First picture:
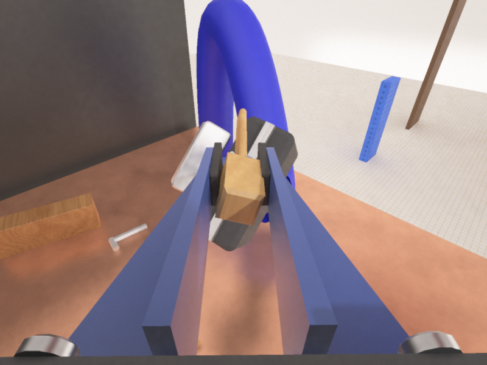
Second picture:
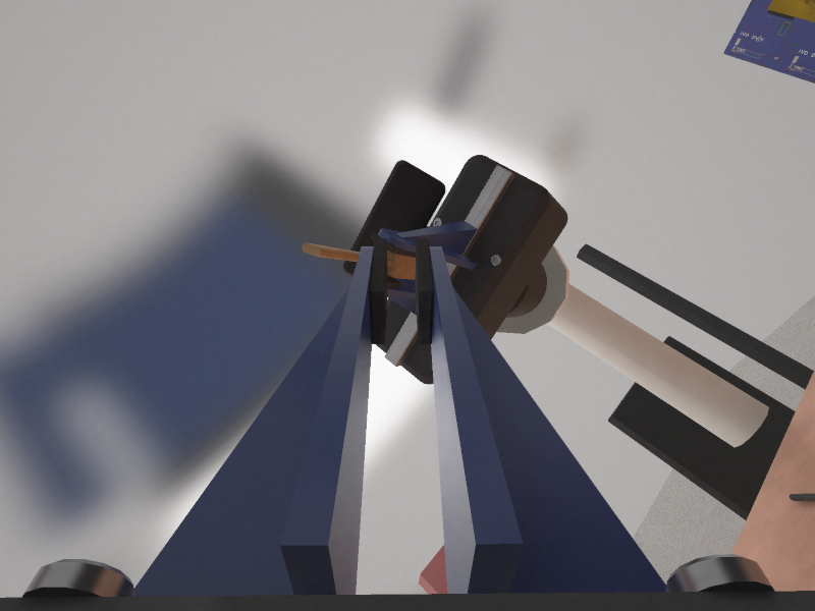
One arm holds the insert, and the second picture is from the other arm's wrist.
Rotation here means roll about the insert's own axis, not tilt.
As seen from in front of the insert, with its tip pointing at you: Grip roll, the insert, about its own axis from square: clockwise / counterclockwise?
counterclockwise
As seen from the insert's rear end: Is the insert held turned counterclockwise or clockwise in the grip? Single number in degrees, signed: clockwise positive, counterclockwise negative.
15
